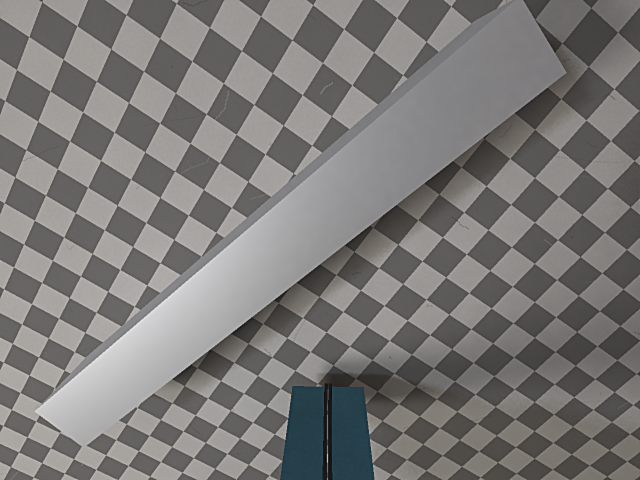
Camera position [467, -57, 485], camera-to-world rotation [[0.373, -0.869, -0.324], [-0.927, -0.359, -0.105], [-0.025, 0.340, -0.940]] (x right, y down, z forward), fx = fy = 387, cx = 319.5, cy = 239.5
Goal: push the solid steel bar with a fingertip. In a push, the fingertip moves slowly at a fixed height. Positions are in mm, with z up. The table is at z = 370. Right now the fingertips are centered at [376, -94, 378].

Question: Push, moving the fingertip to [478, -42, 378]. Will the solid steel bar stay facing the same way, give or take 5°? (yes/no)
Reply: no
